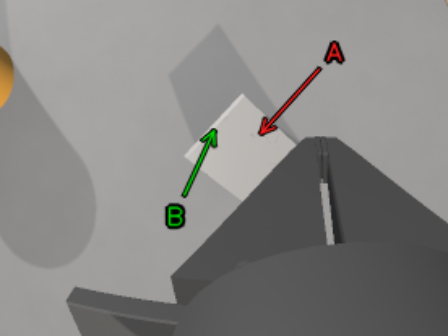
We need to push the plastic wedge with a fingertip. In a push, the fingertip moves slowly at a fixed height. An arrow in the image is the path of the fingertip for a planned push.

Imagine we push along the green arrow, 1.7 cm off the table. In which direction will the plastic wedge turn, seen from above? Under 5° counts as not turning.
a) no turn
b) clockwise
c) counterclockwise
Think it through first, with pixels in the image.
The push goes from (184, 195) to (213, 131).
In the image, it goes mostly up.
The center of mass is at (243, 149).
The push's line passes left of the center of mass.
Pushing up, left of the center of mass, turns it clockwise.
Answer: b
